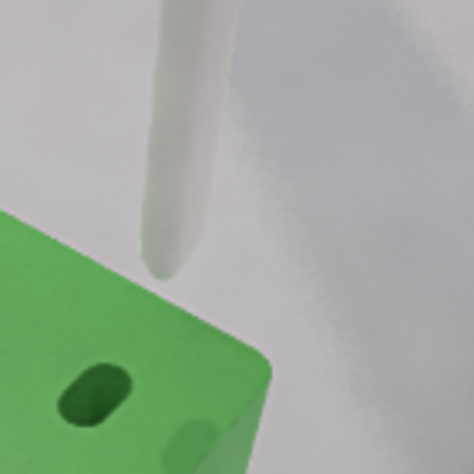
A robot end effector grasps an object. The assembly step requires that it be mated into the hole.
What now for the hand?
Twist the object 4° clockwise, as seen from its tail end. Move the object 7.5 mm to the left and 2.7 mm toward the viewer. Then guide it straight in.
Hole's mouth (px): (95, 394)
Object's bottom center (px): (169, 263)
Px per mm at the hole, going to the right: 7.5
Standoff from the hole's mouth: 22.4 mm
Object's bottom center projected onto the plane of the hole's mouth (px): (152, 384)
